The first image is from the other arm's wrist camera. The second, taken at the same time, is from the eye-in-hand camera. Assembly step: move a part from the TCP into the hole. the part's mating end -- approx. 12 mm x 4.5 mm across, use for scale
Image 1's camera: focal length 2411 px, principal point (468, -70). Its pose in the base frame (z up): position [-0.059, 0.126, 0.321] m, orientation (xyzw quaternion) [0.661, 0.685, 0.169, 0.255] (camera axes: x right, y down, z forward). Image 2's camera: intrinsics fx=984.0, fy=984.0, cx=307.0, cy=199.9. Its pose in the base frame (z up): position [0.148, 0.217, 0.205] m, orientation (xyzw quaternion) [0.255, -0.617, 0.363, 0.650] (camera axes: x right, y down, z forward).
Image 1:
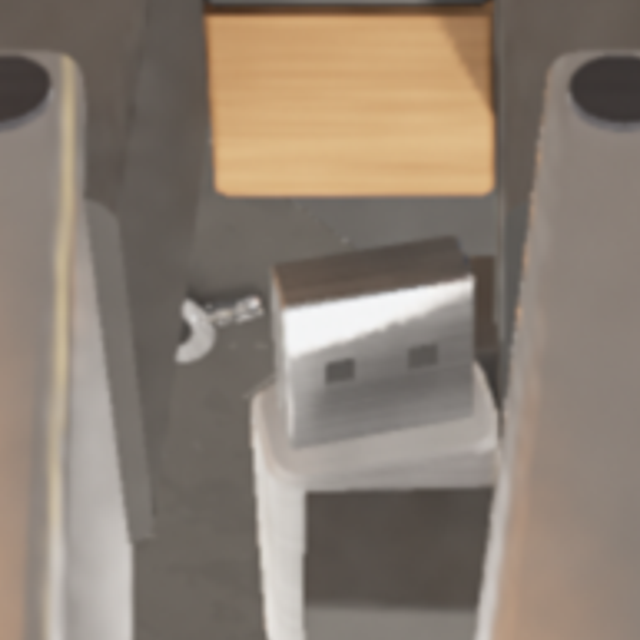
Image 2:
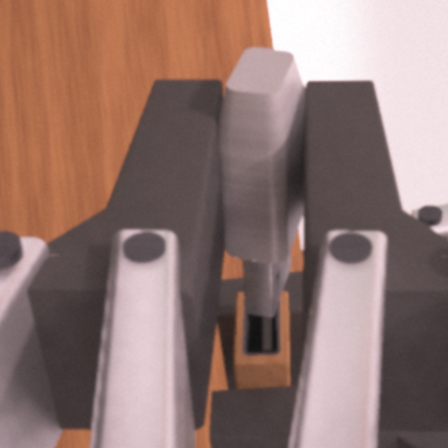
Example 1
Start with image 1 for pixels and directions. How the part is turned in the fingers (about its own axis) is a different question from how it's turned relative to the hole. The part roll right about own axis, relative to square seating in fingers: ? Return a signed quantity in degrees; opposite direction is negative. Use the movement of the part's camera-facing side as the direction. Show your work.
Across its tip, its midline runs from (275, 286) to (466, 254)
Square in the fingers, that would run from (274, 272) to (469, 267)
So it's rolled about 12° right
Answer: 12
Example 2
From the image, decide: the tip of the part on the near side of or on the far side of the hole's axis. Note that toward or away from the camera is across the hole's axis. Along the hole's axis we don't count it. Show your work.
Image 1: tip at (371, 270), hole at (357, 150)
Image 2: tip at (268, 289), hole at (261, 324)
Let g be the gap along the axis, d the offset away from image 1's camera, and s the offset to the right in image 1
s ≈ 0.7 mm
In image 1 it looks 7.3 mm out along the axis: 0.78 g - 0.63 d = 7.3
In image 2 it looks 1.3 mm across the axis (right is positive): -1.0 d - 0.09 s = 1.3
Solving: g = 8.3 mm, d = -1.4 mm
Answer: Near side
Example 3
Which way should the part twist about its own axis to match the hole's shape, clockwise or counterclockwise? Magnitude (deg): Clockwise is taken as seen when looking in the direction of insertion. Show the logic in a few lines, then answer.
Across its tip, its midline runs from (275, 286) to (466, 254)
Matched to the hole, that would run from (274, 270) to (469, 270)
So it's rolled about 14° clockwise
Answer: 14° counterclockwise
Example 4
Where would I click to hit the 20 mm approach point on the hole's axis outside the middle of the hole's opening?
(365, 393)
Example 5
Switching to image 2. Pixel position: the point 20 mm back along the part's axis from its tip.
(265, 186)
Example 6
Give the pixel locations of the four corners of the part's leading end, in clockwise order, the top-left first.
(264, 262), (291, 266), (273, 318), (244, 314)
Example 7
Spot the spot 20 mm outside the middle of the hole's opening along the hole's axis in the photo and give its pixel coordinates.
(257, 228)
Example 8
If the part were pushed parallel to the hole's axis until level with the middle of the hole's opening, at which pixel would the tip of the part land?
(269, 327)
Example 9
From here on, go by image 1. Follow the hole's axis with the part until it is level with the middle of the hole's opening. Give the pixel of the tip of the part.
(368, 164)
